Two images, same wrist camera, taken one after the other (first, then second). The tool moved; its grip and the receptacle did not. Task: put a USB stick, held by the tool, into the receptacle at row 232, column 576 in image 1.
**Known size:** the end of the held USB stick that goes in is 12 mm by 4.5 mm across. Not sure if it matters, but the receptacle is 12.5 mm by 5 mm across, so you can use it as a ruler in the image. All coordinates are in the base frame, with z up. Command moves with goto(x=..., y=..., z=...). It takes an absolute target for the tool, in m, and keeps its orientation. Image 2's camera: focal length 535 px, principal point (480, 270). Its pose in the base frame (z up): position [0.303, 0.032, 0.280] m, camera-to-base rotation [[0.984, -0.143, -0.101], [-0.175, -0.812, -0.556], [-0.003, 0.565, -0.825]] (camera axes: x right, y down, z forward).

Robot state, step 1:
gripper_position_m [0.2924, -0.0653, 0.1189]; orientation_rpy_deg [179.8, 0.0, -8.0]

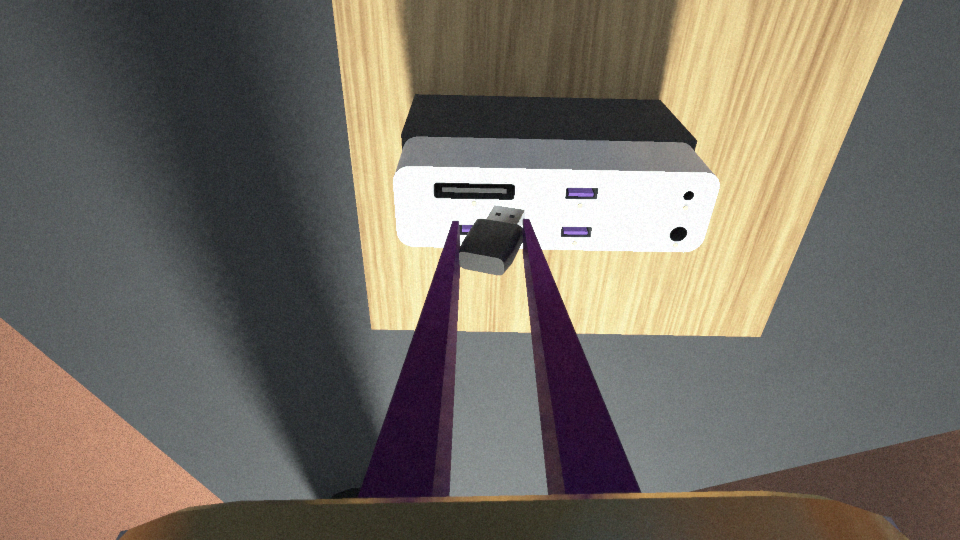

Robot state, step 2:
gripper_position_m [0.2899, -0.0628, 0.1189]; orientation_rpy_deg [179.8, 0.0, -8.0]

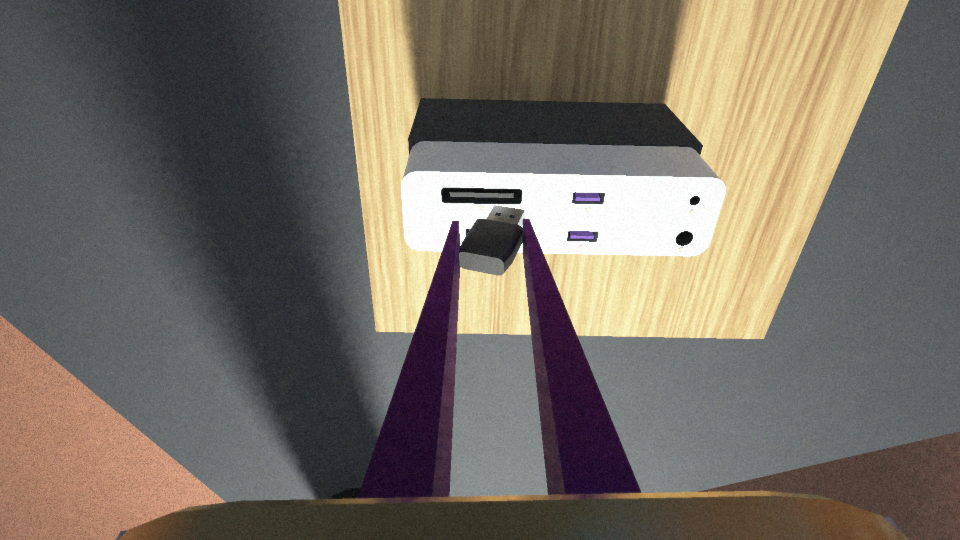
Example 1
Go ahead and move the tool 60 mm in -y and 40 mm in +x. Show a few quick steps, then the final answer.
Now at [0.2899, -0.0628, 0.1189]
Move by [0.0400, -0.0600, 0.0000]
x: 0.2899 + 0.0400 = 0.3299
y: -0.0628 - 0.0600 = -0.1228
z: 0.1189 + 0.0000 = 0.1189
Answer: goto(x=0.3299, y=-0.1228, z=0.1189)
